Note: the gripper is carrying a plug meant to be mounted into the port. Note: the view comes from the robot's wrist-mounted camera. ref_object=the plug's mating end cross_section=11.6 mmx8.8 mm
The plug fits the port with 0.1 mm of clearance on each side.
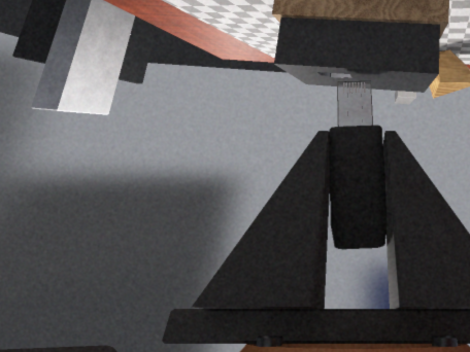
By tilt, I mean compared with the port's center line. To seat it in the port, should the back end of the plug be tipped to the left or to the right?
left
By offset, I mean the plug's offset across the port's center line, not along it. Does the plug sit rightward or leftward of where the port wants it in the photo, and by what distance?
Rightward, 7 mm
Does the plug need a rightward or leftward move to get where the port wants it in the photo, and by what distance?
Leftward, 7 mm
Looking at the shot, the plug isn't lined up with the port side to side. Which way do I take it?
Left
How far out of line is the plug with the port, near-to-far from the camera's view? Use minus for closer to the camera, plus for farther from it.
-6 mm
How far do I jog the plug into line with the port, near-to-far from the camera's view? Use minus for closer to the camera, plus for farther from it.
+6 mm
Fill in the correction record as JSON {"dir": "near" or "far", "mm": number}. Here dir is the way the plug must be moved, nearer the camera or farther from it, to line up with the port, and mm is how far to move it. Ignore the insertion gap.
{"dir": "far", "mm": 6}
